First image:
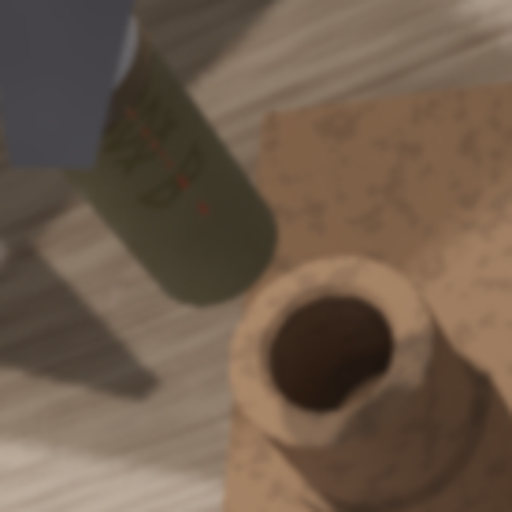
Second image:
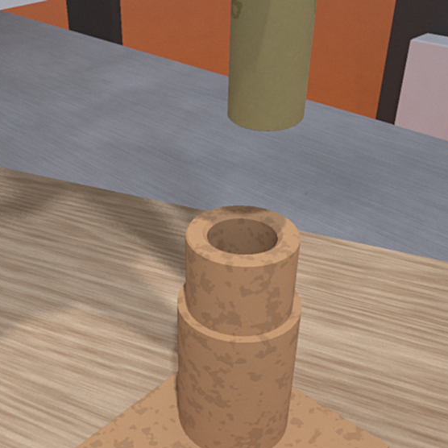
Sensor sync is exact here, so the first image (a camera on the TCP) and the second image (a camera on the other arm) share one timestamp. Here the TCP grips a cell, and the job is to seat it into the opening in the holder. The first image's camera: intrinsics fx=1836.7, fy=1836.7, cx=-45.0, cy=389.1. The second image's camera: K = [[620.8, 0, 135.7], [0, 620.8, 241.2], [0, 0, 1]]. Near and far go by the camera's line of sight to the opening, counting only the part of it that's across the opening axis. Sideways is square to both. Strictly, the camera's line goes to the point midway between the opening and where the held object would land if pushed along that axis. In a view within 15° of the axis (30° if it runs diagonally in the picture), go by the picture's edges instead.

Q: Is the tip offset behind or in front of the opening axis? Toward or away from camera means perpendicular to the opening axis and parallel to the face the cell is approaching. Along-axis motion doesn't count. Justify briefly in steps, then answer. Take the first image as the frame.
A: The first image: tip at (216, 249), opening at (327, 349)
The second image: tip at (265, 115), opening at (242, 232)
Let g be the gap along the axis, d the offset away from the first image's camera, and s the offset to the right in the first image
s ≈ -3.0 mm
In the first image it looks 15.5 mm out along the axis: 0.5 g + 0.87 d + 0.01 s = 15.5
In the second image it looks 22.4 mm out along the axis: 0.85 g - 0.53 d - 0.01 s = 22.4
Solving: g = 27.6 mm, d = 2.0 mm
Answer: behind
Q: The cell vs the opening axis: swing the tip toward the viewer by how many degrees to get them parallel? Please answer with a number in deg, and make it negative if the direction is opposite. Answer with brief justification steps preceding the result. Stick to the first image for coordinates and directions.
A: Tip at (216, 249)
20 mm back along its center line: (139, 150)
If it were straight, that would be at (144, 158)
The difference has a component of 9.2 px away from the viewer
At about 8.02 px/mm, that's 9.2 / 8.02 = 1.1 mm
Its top leans asin(1.1 / 20) = 3° that way, so its tip points toward the viewer
Answer: -3
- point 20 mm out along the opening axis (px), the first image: (272, 275)
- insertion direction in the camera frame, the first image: [0.46, 0.39, 0.80]
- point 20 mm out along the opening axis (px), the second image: (246, 147)
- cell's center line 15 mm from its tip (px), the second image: (270, 36)
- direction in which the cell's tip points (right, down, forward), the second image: [0.06, 0.81, 0.59]
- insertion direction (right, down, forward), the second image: [0.05, 0.84, 0.54]
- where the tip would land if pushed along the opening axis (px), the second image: (256, 238)
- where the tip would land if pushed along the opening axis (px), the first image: (298, 353)
